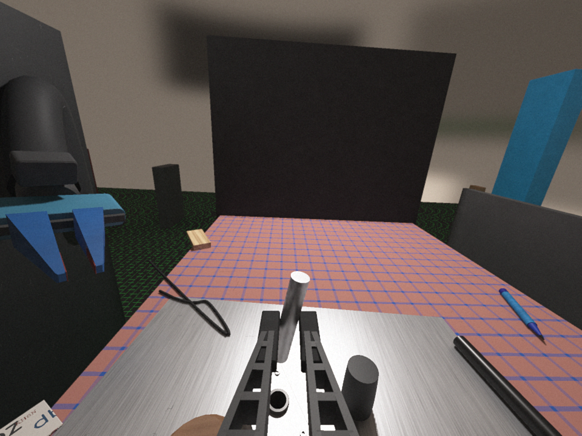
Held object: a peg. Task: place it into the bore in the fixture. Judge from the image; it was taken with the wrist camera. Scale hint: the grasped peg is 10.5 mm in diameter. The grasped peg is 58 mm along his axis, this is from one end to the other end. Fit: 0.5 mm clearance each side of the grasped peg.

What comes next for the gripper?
Swing the peg's rear end 9° left, pivoting on its bottom. Shift the peg 0.8 mm closer to the camera. Then guide it straight in.
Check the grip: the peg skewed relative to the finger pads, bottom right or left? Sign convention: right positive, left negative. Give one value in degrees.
-11
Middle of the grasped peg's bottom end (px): (279, 355)
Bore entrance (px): (277, 399)
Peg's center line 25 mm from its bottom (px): (288, 324)
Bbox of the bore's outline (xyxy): [269, 390, 286, 409]
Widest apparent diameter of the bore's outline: 18 px
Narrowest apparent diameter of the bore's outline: 17 px
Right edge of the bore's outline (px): (286, 399)
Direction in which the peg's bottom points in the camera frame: [-0.21, 0.93, 0.31]
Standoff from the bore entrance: 38.3 mm
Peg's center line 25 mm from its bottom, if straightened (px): (281, 323)
